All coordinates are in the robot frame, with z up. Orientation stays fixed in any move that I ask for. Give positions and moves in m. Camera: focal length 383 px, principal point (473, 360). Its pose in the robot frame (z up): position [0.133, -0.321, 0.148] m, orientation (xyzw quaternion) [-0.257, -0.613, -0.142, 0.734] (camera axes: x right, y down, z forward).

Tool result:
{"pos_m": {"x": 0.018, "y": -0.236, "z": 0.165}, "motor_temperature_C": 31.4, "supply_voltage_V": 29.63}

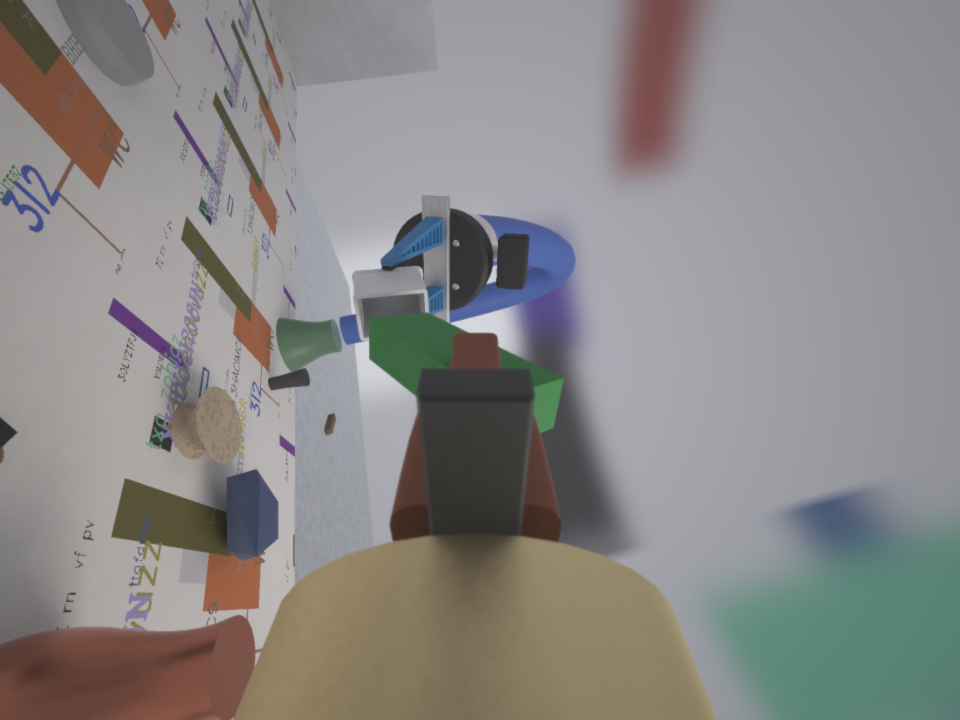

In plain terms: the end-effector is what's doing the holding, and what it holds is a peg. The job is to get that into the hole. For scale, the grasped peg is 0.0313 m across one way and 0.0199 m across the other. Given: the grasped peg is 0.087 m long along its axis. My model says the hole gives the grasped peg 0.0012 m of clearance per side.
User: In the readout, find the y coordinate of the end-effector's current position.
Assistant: -0.236
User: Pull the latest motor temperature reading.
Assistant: 31.4 C
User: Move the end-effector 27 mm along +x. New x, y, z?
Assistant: {"x": 0.045, "y": -0.236, "z": 0.165}
